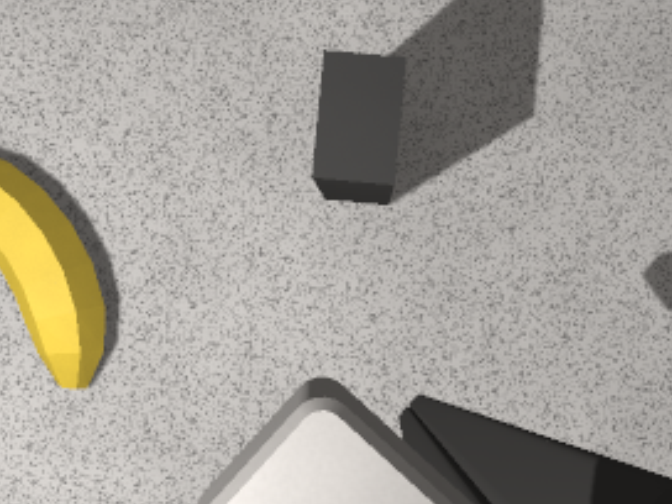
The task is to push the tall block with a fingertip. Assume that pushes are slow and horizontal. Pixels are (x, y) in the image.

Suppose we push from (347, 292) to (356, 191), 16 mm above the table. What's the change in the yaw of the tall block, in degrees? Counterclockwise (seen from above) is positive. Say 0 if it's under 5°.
0
